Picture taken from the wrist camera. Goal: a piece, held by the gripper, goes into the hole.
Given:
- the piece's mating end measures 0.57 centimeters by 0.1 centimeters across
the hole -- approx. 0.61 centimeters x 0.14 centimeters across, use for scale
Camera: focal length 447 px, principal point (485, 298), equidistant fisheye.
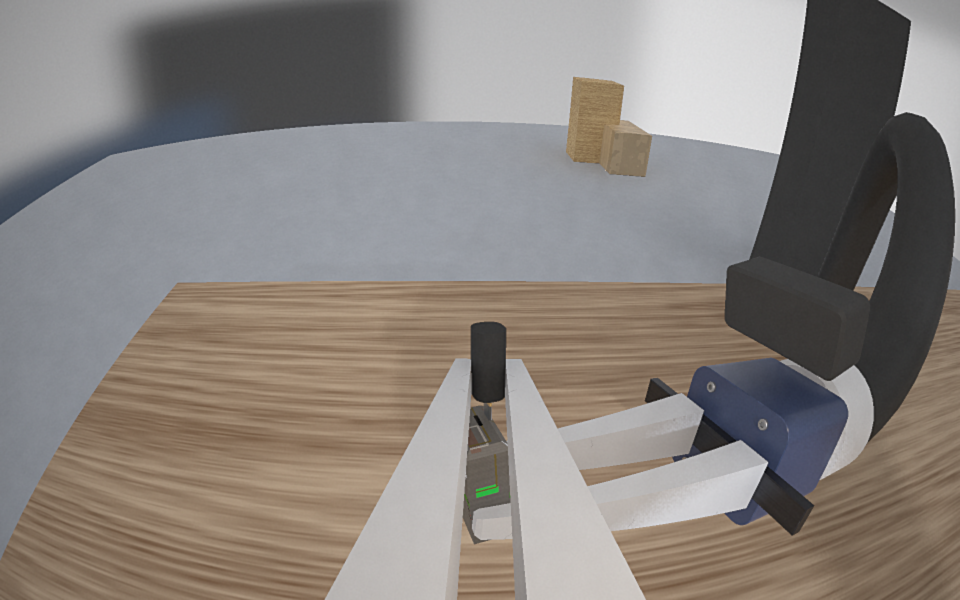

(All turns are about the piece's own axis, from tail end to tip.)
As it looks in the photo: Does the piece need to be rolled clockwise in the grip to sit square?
yes
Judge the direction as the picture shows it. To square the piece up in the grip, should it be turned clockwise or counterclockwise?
clockwise
